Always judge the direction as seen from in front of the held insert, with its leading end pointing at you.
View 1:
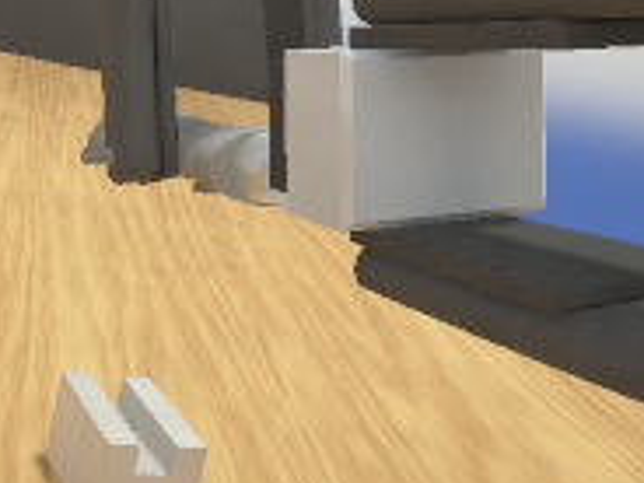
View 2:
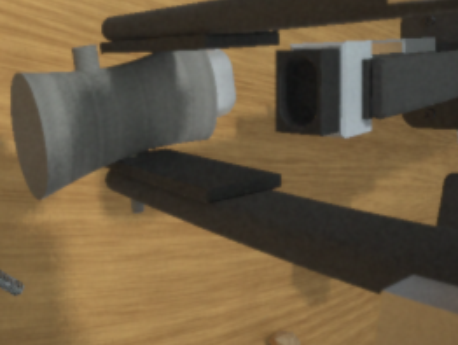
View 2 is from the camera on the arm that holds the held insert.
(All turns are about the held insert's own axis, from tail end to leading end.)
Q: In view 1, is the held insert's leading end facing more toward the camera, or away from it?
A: Toward
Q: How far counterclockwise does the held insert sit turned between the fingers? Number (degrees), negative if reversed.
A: -1
